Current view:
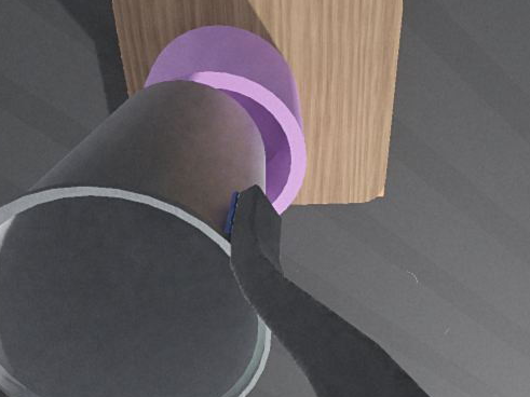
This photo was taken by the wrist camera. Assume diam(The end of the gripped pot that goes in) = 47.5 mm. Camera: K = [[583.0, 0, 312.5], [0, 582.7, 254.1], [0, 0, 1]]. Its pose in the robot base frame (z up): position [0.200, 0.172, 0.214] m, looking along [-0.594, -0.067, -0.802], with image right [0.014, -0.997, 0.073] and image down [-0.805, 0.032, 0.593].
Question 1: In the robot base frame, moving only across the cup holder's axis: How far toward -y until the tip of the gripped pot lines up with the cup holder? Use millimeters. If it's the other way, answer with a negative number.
+7

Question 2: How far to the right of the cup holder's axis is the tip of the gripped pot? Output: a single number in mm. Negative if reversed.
-9

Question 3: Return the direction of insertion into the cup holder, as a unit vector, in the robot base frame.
[0.00, 0.00, -1.00]

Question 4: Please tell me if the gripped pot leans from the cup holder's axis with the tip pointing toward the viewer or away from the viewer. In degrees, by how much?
4 deg away

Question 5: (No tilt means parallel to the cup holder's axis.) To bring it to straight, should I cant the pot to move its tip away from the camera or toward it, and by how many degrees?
Tip toward the camera, 4°

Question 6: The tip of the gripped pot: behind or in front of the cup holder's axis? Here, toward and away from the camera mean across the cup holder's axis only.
In front

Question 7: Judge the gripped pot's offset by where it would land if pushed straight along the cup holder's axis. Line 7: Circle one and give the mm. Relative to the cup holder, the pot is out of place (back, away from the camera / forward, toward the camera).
Forward, toward the camera, 7 mm

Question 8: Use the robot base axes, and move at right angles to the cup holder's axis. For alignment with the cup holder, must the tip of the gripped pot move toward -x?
Yes

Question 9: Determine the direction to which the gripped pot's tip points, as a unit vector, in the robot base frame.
[-0.09, -0.05, -0.99]

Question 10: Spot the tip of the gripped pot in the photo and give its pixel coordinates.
[187, 158]

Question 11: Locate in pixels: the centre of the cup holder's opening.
[216, 161]

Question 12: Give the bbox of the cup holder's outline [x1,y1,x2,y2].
[139, 88, 290, 223]

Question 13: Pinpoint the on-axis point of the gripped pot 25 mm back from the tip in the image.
[172, 193]

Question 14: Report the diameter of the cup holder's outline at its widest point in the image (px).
153

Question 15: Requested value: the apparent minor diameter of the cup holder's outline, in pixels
134

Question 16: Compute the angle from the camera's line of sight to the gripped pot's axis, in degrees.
24

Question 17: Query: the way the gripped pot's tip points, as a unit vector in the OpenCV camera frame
[-0.02, -0.52, 0.86]

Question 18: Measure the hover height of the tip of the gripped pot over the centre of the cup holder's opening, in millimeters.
15

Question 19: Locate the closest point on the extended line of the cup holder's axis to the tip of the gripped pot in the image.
[213, 182]

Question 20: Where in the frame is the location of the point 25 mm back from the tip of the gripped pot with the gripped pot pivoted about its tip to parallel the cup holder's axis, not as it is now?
[178, 200]

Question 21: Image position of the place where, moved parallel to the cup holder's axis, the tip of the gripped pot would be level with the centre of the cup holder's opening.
[192, 137]
